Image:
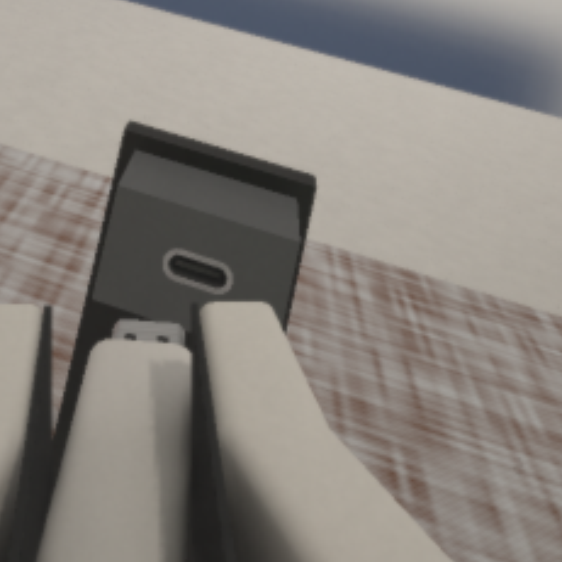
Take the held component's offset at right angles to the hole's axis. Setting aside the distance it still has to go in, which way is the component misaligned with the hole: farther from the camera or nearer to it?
Nearer
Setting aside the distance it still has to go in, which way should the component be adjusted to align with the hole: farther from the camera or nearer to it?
Farther
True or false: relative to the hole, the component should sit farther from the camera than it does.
True
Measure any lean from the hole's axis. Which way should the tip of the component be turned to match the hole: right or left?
Right
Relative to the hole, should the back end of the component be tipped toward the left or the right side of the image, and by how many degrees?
Toward the left side, 4 degrees
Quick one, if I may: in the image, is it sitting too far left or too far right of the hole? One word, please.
left
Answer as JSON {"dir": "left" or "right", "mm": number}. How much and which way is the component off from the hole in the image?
{"dir": "left", "mm": 4.2}
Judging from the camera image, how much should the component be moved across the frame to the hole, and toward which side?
4.2 mm toward the right
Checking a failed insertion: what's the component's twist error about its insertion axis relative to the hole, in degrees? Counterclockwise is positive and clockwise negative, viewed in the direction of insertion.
13°
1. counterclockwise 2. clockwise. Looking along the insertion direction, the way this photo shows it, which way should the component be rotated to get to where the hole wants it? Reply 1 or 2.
2
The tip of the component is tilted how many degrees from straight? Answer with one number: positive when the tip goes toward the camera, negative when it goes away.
+4°
